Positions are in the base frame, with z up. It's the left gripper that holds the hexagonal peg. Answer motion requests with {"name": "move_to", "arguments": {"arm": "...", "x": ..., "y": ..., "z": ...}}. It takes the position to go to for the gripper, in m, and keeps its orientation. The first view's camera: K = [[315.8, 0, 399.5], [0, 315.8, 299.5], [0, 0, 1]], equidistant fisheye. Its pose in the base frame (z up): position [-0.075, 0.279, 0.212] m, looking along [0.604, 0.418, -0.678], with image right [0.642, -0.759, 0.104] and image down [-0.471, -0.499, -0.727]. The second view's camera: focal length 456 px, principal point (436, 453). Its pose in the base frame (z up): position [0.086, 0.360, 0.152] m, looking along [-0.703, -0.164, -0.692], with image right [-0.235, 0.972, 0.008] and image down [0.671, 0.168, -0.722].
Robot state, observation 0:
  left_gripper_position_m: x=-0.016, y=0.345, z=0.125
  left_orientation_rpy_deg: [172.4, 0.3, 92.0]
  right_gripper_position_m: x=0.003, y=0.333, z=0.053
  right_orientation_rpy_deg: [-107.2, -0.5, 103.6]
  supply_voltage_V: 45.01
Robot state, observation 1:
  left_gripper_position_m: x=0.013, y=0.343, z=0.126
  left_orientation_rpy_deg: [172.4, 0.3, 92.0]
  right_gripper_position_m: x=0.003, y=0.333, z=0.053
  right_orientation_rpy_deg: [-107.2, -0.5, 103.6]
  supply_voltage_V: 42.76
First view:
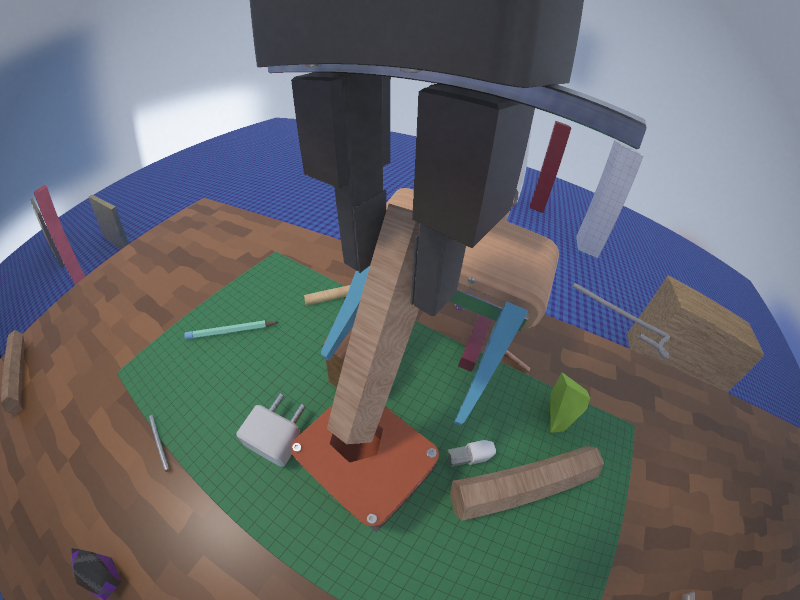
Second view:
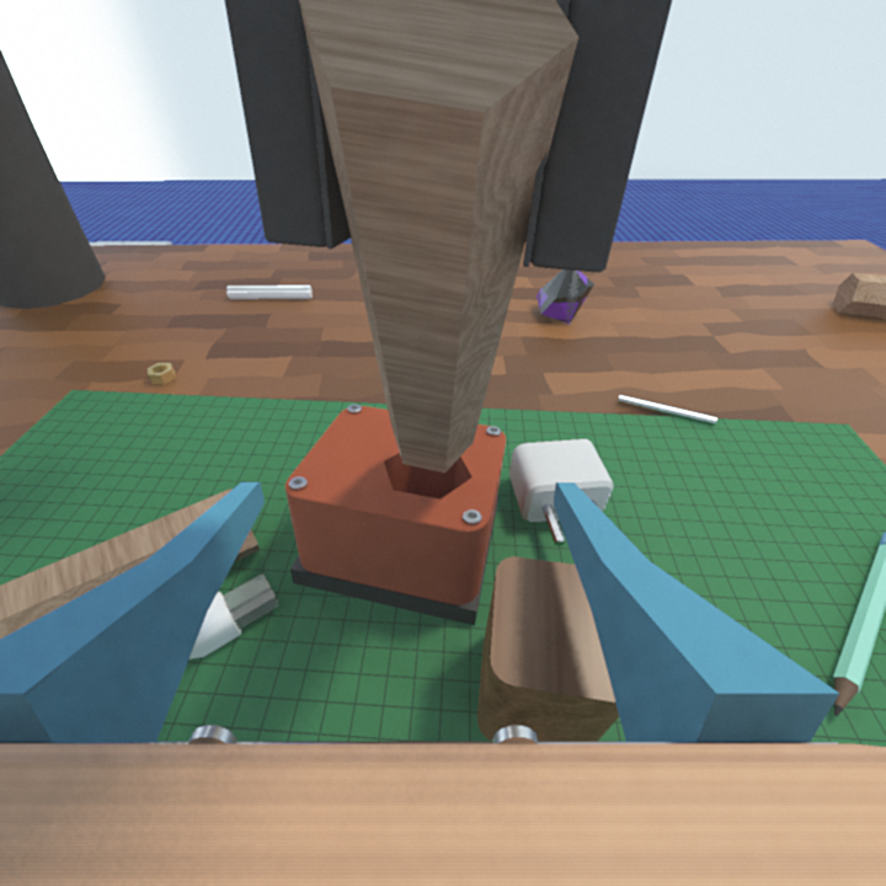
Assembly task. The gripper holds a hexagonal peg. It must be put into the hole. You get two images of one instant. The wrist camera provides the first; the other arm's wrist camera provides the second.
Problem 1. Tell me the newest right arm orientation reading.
[-107.2, -0.5, 103.6]
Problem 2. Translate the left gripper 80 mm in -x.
{"name": "move_to", "arguments": {"arm": "left", "x": -0.067, "y": 0.343, "z": 0.126}}
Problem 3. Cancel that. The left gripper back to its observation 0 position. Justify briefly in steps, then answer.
Now at x=0.013, y=0.343, z=0.126
Move by x=-0.029, y=0.002, z=-0.001
x: 0.013 - 0.029 = -0.016
y: 0.343 + 0.002 = 0.345
z: 0.126 - 0.001 = 0.125
Final answer: {"name": "move_to", "arguments": {"arm": "left", "x": -0.016, "y": 0.345, "z": 0.125}}
